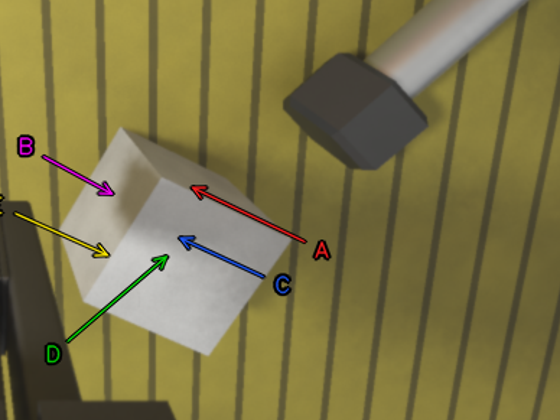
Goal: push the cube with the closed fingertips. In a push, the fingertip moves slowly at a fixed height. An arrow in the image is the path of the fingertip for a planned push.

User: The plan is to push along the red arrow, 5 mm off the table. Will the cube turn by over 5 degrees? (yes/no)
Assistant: yes
